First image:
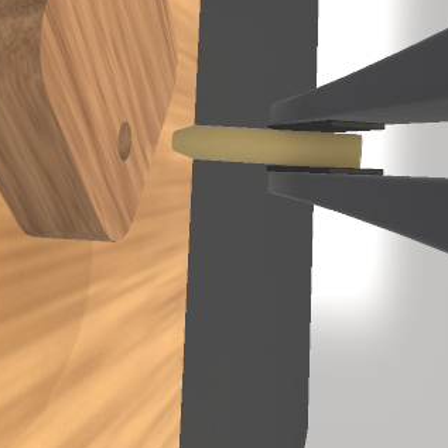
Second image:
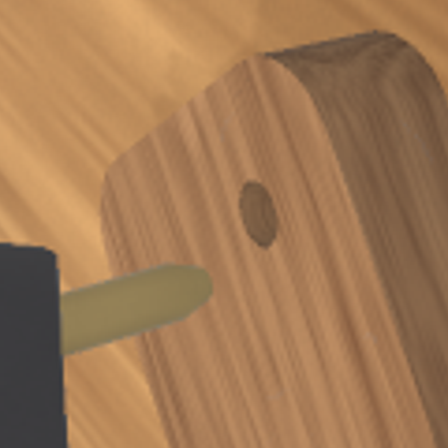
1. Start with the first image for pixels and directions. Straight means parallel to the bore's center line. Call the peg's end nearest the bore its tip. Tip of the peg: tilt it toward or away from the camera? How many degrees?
Toward, 3°

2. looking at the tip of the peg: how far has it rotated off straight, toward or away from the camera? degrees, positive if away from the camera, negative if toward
+3°

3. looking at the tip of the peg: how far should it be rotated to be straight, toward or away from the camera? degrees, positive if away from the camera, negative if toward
-3°

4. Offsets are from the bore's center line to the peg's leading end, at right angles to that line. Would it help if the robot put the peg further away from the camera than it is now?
Yes
